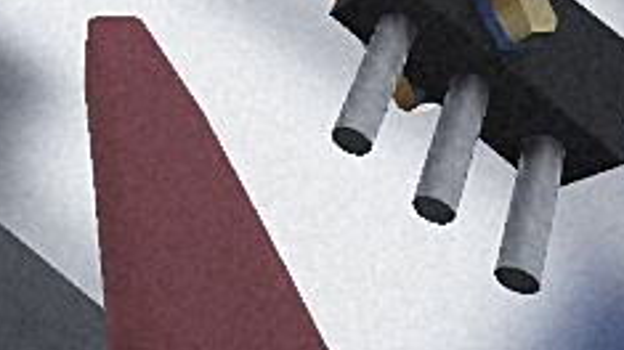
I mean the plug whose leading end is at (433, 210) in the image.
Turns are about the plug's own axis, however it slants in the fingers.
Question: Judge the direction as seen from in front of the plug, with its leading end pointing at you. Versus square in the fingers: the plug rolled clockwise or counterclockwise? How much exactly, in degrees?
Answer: 5° clockwise

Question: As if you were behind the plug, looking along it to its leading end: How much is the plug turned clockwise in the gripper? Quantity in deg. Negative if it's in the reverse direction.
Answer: -5

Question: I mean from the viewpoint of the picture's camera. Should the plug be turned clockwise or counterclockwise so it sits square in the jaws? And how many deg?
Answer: 5° counterclockwise
